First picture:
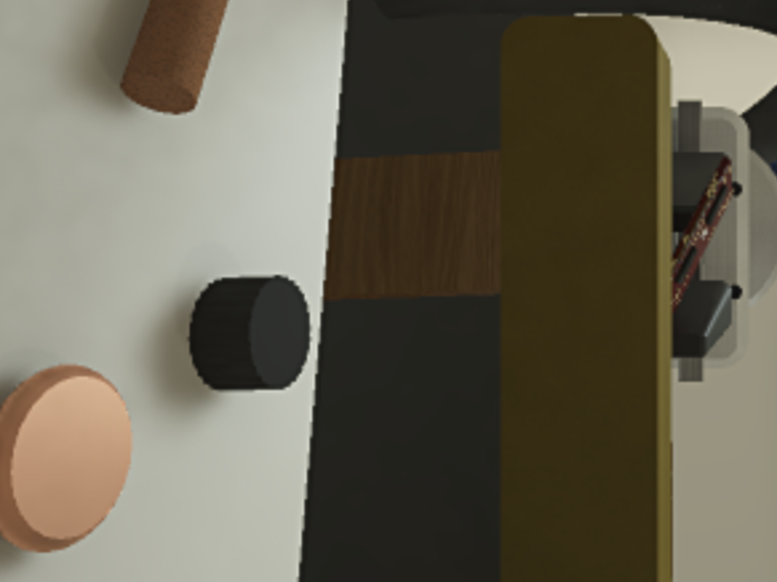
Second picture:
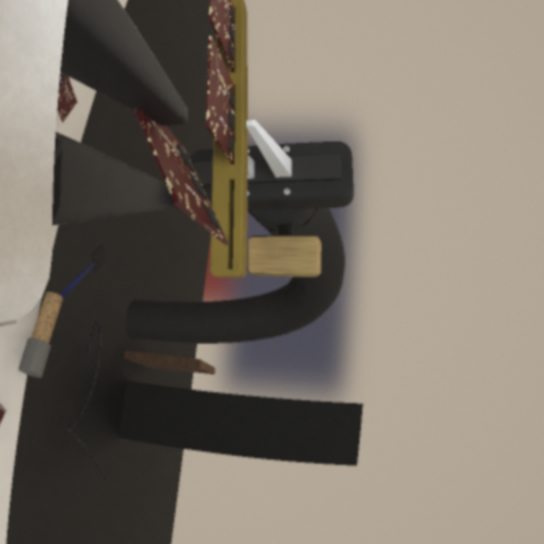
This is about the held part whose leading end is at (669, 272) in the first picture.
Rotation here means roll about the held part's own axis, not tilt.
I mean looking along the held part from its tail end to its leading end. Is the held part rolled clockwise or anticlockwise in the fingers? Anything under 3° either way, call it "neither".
anticlockwise
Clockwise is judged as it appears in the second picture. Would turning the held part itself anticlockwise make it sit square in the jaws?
no
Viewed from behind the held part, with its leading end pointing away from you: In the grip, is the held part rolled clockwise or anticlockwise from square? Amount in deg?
27° anticlockwise
